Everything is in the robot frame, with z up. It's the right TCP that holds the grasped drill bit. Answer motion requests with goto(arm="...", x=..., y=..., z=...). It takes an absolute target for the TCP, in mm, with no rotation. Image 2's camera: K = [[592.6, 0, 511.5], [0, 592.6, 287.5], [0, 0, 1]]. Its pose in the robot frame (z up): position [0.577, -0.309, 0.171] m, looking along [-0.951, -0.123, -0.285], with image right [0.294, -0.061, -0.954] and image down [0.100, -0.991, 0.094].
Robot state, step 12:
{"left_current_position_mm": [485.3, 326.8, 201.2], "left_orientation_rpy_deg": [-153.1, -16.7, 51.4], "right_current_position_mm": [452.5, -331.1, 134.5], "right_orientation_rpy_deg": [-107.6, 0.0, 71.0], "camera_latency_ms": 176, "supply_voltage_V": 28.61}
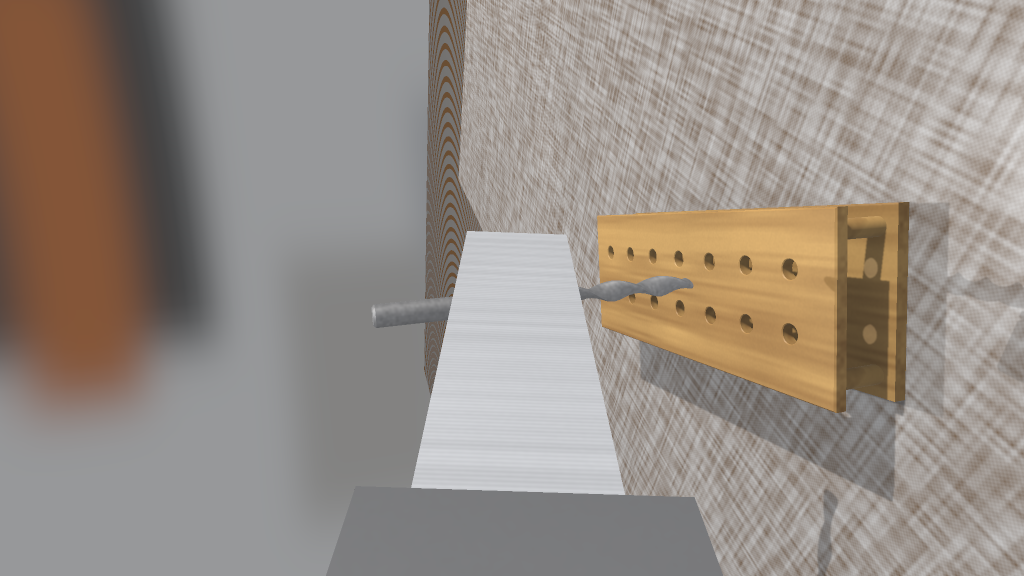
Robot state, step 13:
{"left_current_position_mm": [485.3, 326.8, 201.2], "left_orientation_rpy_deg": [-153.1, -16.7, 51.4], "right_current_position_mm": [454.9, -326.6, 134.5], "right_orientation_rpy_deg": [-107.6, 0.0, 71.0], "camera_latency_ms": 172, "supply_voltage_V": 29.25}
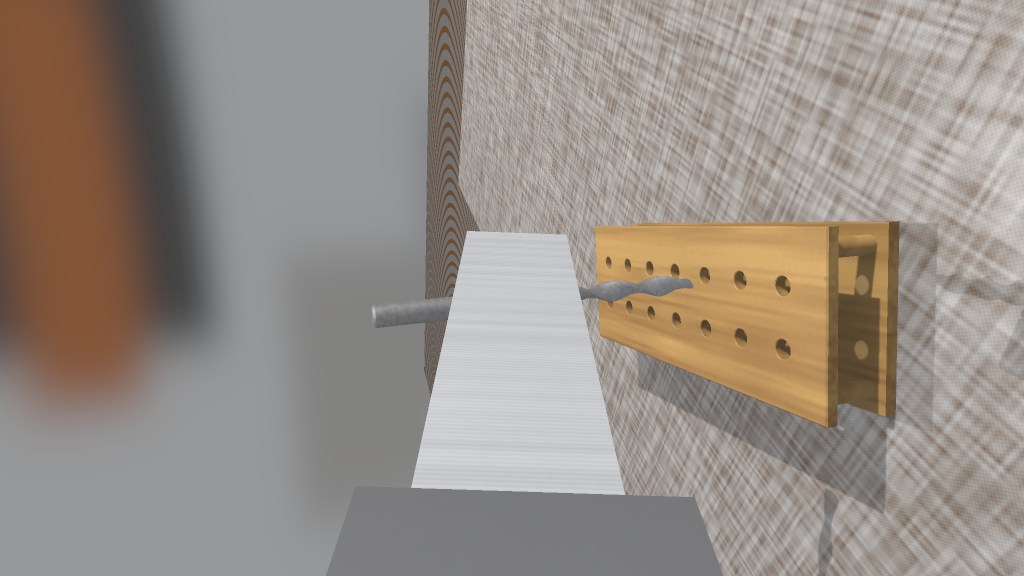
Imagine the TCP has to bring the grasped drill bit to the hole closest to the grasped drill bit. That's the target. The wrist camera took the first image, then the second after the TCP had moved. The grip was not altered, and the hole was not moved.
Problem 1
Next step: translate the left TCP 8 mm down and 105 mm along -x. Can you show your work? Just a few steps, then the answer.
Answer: Now at [485.3, 326.8, 201.2]
Move by [-105.0, 0.0, -8.0]
x: 485.3 - 105.0 = 380.3
y: 326.8 + 0.0 = 326.8
z: 201.2 - 8.0 = 193.2
So: goto(arm="left", x=380.3, y=326.8, z=193.2)
